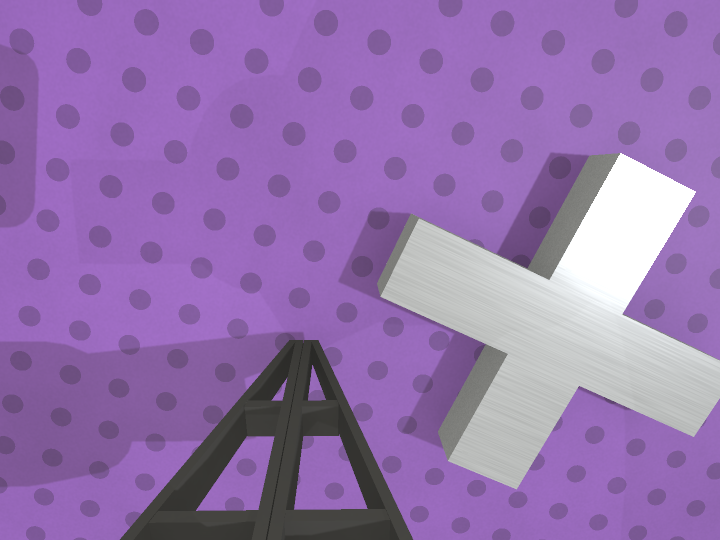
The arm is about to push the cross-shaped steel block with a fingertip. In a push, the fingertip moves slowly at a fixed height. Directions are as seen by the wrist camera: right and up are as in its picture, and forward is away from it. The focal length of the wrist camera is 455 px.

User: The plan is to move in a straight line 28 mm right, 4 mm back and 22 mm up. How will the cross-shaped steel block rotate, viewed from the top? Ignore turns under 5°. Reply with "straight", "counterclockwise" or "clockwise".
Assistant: clockwise

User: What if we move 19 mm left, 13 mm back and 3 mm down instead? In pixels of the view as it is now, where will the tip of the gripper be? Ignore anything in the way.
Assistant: (211, 376)

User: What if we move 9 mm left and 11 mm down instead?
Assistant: (269, 396)

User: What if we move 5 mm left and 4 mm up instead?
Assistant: (283, 335)
